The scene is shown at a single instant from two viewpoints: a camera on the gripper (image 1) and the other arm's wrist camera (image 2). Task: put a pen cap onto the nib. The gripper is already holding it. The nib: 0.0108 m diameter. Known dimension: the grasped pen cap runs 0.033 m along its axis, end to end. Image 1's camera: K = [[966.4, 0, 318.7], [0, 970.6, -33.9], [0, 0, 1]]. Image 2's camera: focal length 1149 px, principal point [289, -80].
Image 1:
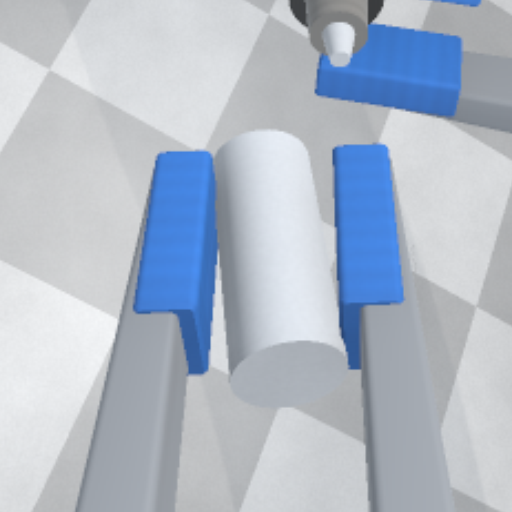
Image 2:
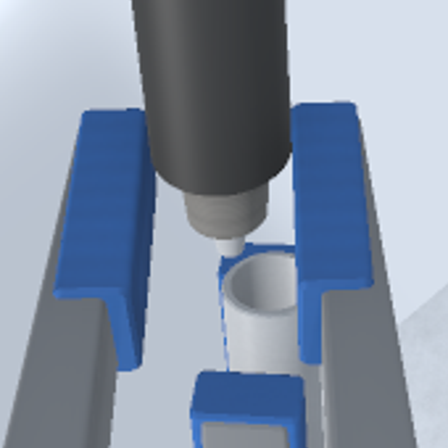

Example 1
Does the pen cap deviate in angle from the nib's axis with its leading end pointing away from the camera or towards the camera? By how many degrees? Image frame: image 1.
1° towards
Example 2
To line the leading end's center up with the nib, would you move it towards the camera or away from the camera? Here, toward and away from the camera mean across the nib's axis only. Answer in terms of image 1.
Towards
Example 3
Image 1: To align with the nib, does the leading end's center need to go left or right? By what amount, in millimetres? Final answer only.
12 mm right
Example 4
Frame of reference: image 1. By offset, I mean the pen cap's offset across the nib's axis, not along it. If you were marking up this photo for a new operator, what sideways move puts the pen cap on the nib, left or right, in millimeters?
Right, 12 mm
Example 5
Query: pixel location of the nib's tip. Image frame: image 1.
[340, 59]
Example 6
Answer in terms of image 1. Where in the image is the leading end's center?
[260, 162]
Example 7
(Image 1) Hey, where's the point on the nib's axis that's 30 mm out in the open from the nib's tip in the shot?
[348, 210]
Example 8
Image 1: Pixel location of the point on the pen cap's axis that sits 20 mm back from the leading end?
[276, 280]
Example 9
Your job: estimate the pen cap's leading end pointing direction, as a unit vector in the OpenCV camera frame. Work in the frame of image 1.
[-0.15, -0.60, 0.79]
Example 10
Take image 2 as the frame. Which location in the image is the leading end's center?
[272, 282]
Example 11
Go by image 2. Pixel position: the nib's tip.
[230, 247]
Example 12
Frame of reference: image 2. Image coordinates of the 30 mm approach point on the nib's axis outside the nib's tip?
[245, 412]
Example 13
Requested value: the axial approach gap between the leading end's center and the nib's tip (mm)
18
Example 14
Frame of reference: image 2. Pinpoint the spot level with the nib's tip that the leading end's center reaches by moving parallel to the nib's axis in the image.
[265, 180]
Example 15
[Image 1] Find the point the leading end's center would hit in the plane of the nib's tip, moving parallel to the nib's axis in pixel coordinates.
[263, 75]
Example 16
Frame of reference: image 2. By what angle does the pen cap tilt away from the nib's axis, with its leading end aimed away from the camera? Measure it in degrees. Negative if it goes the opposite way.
+8
